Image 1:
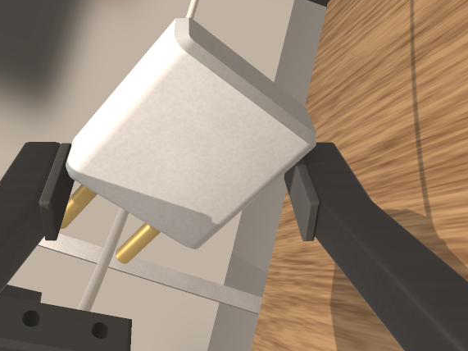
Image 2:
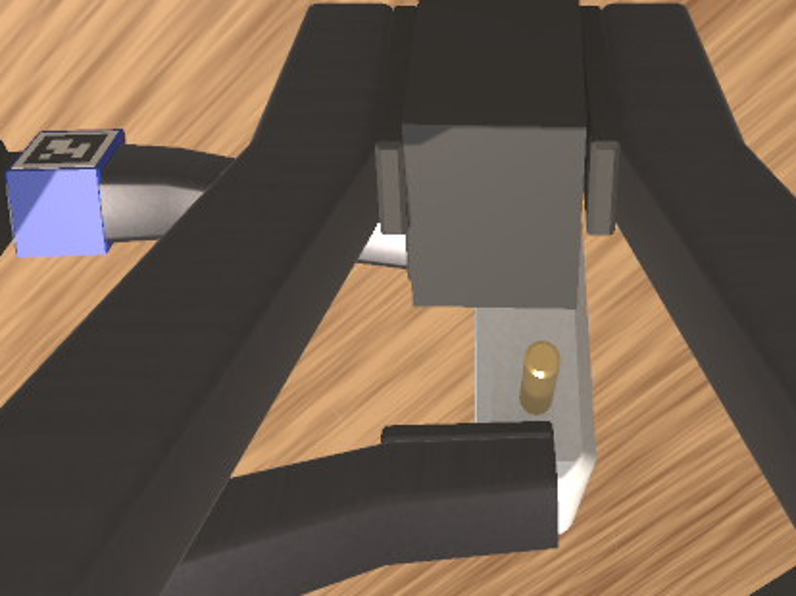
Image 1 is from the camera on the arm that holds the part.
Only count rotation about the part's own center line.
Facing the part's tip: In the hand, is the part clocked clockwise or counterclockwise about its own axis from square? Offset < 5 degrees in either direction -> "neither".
neither
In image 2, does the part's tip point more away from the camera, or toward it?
Toward
